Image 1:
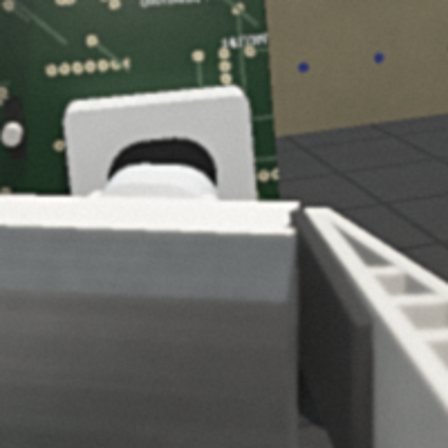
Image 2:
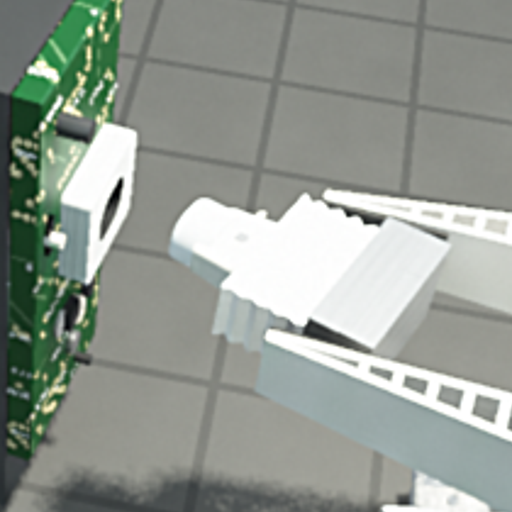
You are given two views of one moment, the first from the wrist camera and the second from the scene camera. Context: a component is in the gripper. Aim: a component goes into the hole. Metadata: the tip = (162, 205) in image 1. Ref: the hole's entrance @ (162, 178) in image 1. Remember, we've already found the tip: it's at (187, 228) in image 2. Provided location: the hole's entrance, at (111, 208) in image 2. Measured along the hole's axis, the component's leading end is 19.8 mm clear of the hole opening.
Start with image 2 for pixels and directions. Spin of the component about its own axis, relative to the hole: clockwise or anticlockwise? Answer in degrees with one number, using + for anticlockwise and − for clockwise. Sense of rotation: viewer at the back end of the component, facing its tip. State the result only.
-3
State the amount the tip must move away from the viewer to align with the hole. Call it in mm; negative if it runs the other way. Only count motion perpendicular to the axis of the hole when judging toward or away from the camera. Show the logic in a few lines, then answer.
Image 2: tip at (187, 228), hole at (111, 208)
Image 1: tip at (162, 205), hole at (162, 178)
Let g be the gap along the axis, d the offset away from image 2's camera, and s the offset downward in image 2
s ≈ -0.6 mm
In image 2 it looks 19.0 mm out along the axis: 0.98 g + 0.21 d = 19.0
In image 1 it looks -0.7 mm across the axis (right is positive): 0.68 d - 0.73 s = -0.7
Solving: g = 19.7 mm, d = -1.7 mm
Answer: 1.7
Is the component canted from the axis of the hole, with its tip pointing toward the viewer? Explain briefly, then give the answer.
If it were straight, the component would be seen about 81° from end-on
It's seen about 71° from end-on
Its back end leans 81 - 71 = 10° toward the viewer, so its tip points away from the viewer
Answer: no
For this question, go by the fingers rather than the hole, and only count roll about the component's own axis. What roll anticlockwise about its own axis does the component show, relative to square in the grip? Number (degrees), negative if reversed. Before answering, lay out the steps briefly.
Across its tip, its midline runs from (184, 247) to (190, 208)
Square in the fingers, that would run from (184, 247) to (190, 208)
So it's rolled about 0°
Answer: 0
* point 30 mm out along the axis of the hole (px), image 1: (172, 239)
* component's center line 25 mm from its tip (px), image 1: (125, 271)
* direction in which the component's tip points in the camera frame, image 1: [0.21, -0.18, 0.96]
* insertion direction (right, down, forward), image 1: [-0.02, -0.17, 0.99]
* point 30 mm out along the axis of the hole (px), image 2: (227, 242)
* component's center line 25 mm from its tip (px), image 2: (278, 271)
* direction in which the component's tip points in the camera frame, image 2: [-0.83, -0.45, 0.31]
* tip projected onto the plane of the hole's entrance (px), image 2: (110, 205)
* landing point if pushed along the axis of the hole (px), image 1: (156, 169)
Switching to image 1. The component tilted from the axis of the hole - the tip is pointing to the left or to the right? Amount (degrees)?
13 degrees right
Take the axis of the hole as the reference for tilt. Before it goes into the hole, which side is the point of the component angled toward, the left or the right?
It's angled toward the right.
